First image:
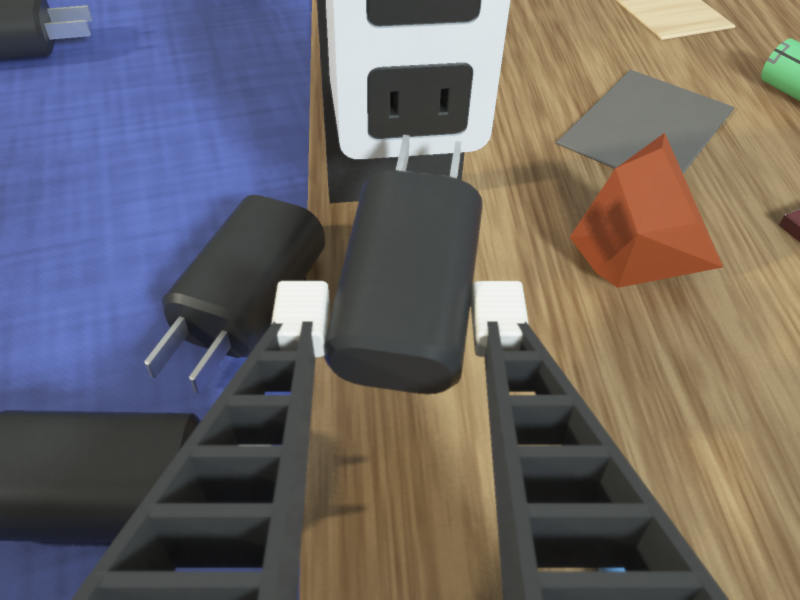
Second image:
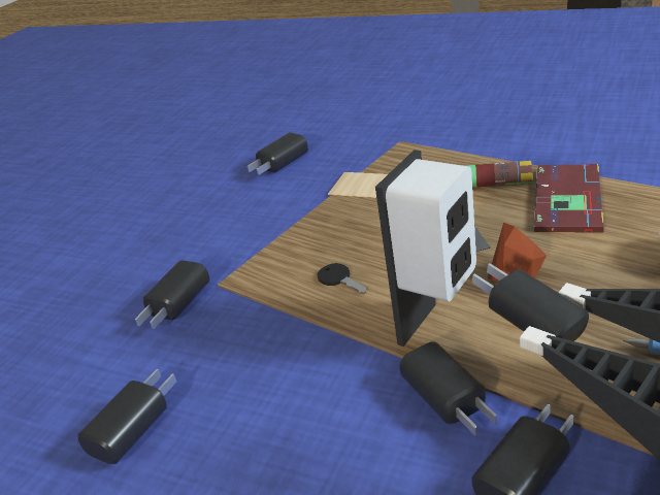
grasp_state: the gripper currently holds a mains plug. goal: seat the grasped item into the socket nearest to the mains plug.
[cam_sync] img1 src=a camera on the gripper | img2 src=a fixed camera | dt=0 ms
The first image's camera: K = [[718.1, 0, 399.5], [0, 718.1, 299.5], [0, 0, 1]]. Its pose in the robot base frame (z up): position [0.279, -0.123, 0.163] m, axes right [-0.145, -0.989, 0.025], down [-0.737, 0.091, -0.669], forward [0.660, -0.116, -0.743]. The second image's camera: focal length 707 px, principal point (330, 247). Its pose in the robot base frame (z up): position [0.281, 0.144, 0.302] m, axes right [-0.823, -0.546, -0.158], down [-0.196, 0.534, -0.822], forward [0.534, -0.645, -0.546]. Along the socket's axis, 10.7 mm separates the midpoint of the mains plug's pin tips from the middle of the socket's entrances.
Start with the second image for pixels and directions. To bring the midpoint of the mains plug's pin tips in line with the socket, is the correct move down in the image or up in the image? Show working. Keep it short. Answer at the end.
Leading end at (480, 272), socket at (461, 262)
Gap along the axis ≈ 10.7 mm
Pushed straight in, it lands at (463, 268)
Its miss has a component of 5.6 px down in the image
Scale that way ≈ 1.74 px/mm
Offset = 5.6 / 1.74 = 3.2 mm
So: up

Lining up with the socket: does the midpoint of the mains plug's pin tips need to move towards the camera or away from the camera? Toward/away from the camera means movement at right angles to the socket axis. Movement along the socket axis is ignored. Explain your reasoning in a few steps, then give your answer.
The second image: leading end at (480, 272), socket at (461, 262)
The first image: leading end at (432, 146), socket at (419, 103)
Let g be the gap along the axis, d the offset away from the second image's camera, and s the offset downward in the second image
s ≈ 3.2 mm
In the second image it looks 11.7 mm out along the axis: 0.93 g + 0.37 d = 11.7
In the first image it looks 0.0 mm across the axis (right is positive): 0.56 d - 0.83 s = 0.0
Solving: g = 10.7 mm, d = 4.7 mm
So: towards

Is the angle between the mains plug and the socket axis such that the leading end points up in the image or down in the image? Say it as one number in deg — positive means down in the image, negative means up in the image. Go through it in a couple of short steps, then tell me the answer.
Leading end at (480, 272)
50 mm back along its center line: (553, 320)
If it were straight, that would be at (568, 293)
The difference has a component of 29.7 px down in the image
At about 1.89 px/mm, that's 29.7 / 1.89 = 15.7 mm
Its back end leans asin(15.7 / 50) = 18° that way, so its leading end points up in the image
So: -18

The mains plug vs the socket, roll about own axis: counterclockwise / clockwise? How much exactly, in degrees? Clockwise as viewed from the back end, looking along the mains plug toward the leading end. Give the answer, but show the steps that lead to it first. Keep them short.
Across its leading end, its midline runs from (472, 278) to (488, 266)
Matched to the socket, that would run from (472, 278) to (488, 267)
So it's rolled about 1° counterclockwise
So: counterclockwise, 1 degree

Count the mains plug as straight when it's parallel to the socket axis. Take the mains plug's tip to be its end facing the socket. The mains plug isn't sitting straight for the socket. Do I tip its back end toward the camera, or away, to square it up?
Away

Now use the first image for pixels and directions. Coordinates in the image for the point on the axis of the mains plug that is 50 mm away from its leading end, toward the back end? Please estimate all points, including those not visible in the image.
(400, 318)

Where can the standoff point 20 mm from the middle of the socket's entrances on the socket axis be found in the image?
(433, 151)

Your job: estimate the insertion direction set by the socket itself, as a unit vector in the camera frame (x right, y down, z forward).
[-0.14, -0.74, 0.66]

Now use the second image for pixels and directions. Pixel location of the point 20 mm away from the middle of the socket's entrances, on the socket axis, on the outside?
(494, 270)

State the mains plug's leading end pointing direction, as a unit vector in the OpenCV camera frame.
[-0.64, -0.48, 0.60]

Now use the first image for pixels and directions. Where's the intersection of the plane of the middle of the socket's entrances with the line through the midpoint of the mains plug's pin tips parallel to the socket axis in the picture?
(424, 121)
